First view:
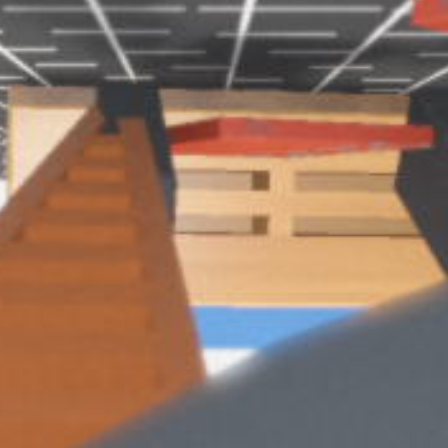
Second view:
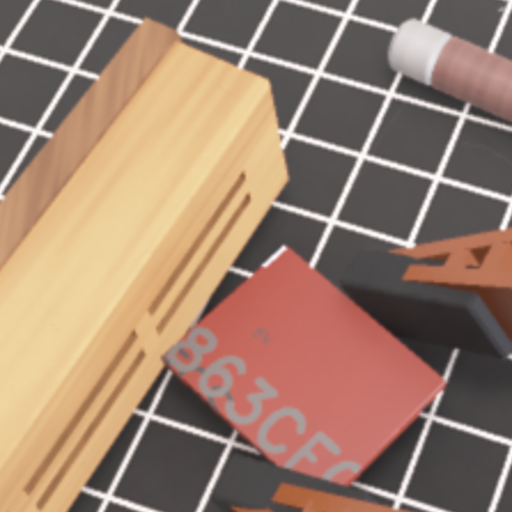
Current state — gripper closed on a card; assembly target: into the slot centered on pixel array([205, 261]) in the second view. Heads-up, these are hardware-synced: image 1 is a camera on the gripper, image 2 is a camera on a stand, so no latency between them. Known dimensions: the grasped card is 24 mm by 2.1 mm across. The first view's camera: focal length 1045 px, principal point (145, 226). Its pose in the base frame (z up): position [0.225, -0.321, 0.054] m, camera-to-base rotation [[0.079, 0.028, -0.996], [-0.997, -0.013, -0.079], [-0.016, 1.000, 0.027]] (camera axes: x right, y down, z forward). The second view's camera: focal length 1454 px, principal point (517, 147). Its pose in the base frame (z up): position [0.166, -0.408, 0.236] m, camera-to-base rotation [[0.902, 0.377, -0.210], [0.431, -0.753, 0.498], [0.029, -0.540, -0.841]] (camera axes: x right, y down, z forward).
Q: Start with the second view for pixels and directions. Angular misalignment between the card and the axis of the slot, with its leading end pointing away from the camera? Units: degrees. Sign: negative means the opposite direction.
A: 5

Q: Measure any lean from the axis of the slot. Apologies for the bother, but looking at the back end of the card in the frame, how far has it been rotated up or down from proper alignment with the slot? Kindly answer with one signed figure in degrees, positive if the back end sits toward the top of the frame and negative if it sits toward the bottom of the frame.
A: -15°

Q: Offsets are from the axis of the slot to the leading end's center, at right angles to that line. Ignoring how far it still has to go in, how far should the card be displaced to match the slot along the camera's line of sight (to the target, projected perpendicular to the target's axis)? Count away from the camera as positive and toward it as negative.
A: -2.8 mm

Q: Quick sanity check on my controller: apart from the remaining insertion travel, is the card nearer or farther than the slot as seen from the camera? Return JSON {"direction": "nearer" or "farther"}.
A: {"direction": "farther"}
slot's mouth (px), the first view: (177, 179)
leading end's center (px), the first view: (203, 147)
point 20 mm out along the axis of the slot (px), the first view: (196, 176)
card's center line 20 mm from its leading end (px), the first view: (276, 138)
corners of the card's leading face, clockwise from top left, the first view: (113, 135), (287, 142), (287, 158), (113, 153)
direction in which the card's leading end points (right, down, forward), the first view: [-0.35, -0.02, 0.94]
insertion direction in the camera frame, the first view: [-0.08, -0.03, 1.00]
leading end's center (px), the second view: (224, 302)
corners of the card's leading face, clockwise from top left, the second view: (159, 356), (285, 244), (286, 251), (162, 362)
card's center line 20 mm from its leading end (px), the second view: (323, 389)
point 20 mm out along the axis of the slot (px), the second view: (327, 318)
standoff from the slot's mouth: 4.4 mm
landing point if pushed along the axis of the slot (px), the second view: (198, 290)
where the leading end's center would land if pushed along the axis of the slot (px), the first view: (198, 149)
